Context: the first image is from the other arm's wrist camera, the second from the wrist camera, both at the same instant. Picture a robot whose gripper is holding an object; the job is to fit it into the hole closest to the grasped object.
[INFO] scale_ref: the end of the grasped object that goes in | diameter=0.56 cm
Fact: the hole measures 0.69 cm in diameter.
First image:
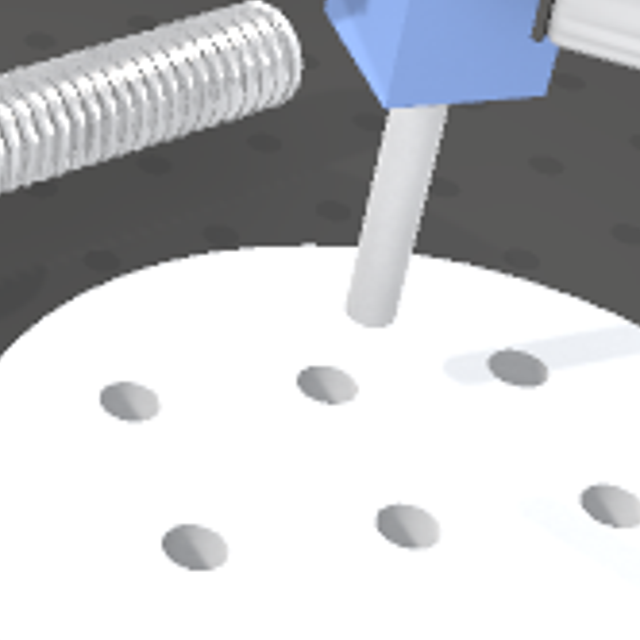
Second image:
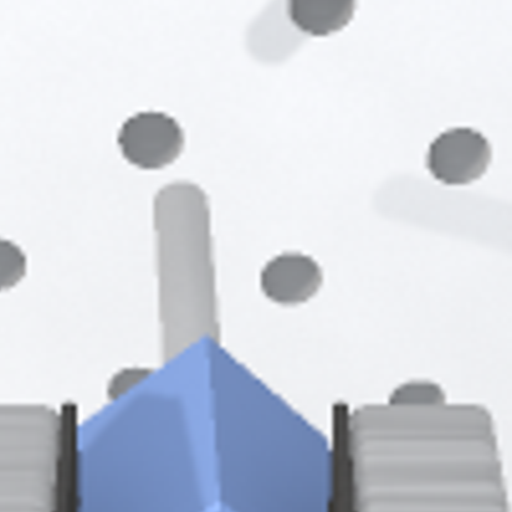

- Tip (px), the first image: x=370, y=311
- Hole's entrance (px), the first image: x=327, y=384
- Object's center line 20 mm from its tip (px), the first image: x=403, y=170
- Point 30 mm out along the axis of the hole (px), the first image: x=371, y=165
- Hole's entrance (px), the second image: x=151, y=140
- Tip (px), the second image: x=180, y=204
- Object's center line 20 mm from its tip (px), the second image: x=189, y=328
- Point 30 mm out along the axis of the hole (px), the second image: x=148, y=297
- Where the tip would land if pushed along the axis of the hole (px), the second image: x=180, y=144
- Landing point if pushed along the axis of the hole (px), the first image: x=352, y=397

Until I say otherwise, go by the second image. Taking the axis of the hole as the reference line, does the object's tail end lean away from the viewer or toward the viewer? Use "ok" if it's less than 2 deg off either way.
Away

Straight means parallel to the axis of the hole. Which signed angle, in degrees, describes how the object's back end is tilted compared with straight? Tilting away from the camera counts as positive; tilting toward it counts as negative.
+5°

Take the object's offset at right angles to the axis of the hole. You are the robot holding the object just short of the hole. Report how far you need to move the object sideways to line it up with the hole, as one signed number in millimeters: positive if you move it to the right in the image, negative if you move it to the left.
-3.1 mm

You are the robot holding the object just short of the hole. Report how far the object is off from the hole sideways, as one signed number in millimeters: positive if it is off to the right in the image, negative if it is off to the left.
+3.1 mm

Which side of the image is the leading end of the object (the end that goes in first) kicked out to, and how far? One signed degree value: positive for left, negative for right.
2°

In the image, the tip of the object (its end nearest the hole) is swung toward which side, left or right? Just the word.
left

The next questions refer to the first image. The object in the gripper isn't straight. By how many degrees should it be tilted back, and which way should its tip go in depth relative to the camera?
5°, tip toward the camera

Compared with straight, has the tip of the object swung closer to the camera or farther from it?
farther
